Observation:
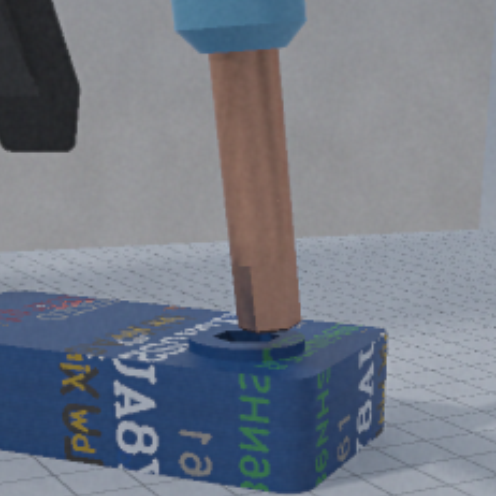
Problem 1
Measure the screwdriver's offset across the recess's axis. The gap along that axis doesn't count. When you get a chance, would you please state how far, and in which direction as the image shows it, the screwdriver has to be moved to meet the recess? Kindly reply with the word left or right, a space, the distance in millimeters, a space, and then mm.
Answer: left 4 mm
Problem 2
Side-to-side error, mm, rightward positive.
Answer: 4 mm
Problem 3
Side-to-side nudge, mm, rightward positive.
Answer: -4 mm
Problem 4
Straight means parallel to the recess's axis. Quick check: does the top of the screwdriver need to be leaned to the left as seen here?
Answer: No.
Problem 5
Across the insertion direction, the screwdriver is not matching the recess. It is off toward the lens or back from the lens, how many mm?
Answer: Toward the lens, 3 mm.
